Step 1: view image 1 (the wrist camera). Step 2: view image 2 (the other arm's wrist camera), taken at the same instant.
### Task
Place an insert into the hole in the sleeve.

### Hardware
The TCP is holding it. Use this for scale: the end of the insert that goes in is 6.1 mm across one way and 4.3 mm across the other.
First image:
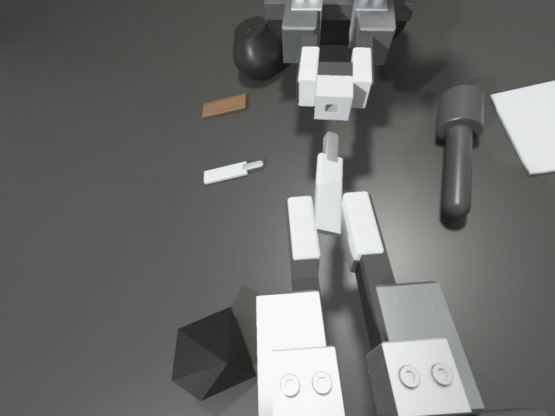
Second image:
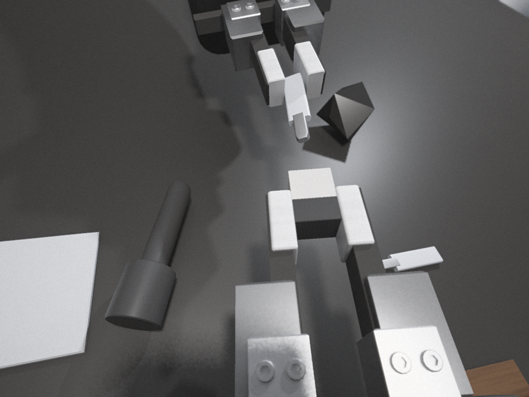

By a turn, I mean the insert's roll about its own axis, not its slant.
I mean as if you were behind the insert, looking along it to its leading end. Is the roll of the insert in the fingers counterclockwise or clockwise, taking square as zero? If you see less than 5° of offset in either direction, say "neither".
Clockwise
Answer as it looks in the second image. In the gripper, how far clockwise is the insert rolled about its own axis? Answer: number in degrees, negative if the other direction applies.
-17
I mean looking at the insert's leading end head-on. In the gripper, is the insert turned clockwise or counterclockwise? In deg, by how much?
17° counterclockwise
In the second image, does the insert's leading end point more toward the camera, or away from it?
Toward
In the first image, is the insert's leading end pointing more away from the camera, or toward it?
Away
